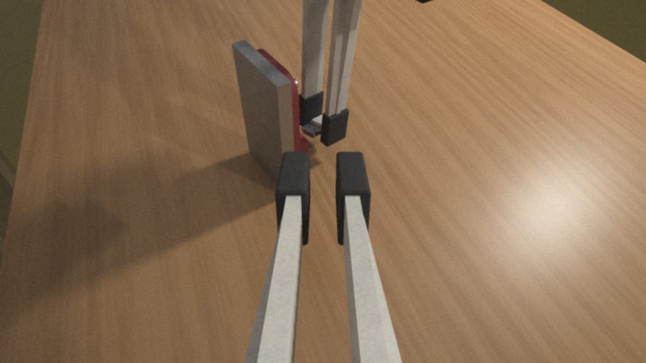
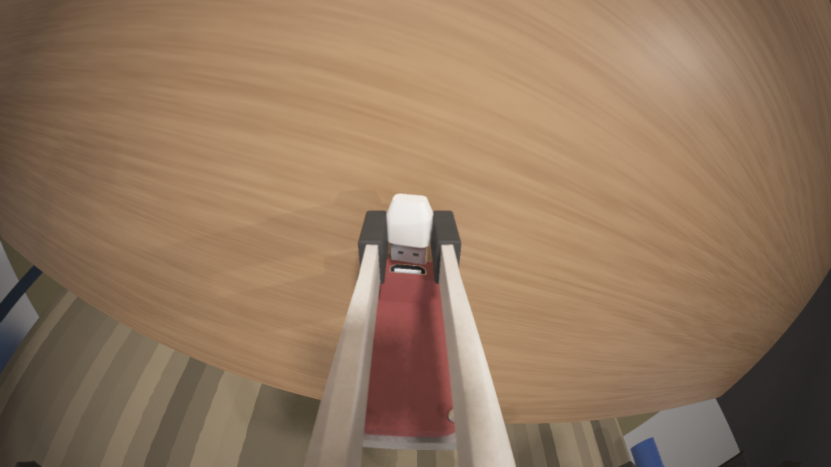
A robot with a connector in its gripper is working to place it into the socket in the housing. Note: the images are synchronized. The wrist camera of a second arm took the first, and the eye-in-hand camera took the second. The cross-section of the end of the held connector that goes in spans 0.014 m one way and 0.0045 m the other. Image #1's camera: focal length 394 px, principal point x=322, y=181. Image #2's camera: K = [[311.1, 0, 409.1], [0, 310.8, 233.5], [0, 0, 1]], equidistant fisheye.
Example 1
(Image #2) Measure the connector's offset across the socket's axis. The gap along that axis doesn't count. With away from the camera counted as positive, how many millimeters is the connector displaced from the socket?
-1.6 mm

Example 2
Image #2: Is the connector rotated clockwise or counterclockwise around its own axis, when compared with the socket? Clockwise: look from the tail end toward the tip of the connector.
Clockwise

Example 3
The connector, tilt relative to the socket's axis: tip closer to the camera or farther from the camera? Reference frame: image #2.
Closer

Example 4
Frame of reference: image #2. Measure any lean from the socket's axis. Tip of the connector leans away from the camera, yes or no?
No

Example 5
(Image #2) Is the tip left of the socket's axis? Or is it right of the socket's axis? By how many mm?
Right, 0.2 mm

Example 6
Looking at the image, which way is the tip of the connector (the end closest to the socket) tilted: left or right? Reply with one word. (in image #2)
right

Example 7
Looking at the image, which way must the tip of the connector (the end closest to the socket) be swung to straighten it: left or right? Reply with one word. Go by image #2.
left
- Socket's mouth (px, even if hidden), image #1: x=299, y=138
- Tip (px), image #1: x=307, y=133
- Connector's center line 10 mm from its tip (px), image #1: x=318, y=127
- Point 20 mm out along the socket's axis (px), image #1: x=323, y=127
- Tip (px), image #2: x=409, y=259
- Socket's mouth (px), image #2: x=408, y=269
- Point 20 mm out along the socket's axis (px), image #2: x=412, y=229
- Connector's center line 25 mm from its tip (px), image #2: x=409, y=202
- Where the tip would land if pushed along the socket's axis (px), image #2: x=408, y=271
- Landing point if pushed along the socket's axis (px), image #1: x=299, y=136
